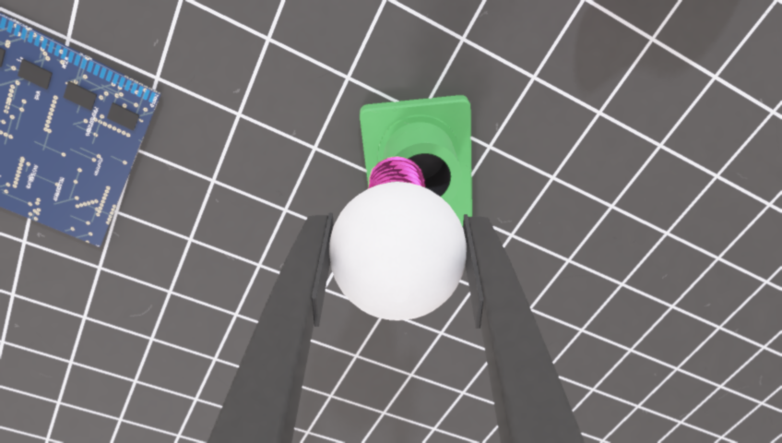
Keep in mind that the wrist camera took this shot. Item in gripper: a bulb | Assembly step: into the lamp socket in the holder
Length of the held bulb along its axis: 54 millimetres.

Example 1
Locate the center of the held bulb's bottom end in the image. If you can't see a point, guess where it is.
(396, 180)
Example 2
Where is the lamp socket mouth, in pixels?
(423, 178)
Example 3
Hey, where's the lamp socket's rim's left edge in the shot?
(396, 183)
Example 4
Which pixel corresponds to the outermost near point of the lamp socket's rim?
(419, 153)
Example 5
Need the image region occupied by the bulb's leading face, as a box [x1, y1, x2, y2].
[371, 157, 421, 202]
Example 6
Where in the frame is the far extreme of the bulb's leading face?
(400, 202)
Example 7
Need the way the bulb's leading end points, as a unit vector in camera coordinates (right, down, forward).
[0.00, -0.53, 0.85]
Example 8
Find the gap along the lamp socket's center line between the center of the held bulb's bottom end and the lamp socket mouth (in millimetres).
5.9
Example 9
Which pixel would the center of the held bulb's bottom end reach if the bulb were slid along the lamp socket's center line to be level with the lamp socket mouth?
(395, 172)
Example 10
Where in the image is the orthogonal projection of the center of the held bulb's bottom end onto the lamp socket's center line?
(425, 187)
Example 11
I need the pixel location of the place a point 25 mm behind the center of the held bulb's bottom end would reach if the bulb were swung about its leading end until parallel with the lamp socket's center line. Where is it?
(401, 222)
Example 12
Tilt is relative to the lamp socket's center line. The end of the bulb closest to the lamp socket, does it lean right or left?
It leans right.
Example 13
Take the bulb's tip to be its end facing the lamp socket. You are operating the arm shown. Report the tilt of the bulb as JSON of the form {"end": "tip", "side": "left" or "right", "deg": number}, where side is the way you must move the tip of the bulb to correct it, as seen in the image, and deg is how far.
{"end": "tip", "side": "left", "deg": 2.5}
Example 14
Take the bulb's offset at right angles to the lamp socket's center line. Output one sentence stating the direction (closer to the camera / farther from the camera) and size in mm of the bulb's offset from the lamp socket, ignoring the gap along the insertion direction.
The bulb is 3.8 mm closer to the camera.
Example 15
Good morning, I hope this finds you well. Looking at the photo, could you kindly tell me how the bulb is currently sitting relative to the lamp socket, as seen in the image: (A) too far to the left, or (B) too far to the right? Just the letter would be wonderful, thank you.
A
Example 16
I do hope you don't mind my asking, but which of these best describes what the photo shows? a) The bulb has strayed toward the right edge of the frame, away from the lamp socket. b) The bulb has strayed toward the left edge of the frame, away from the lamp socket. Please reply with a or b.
b
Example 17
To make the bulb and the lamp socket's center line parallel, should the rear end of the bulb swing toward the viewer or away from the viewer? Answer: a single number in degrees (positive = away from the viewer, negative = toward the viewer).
-1.1
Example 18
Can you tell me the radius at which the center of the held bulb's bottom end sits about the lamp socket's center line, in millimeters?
9.2
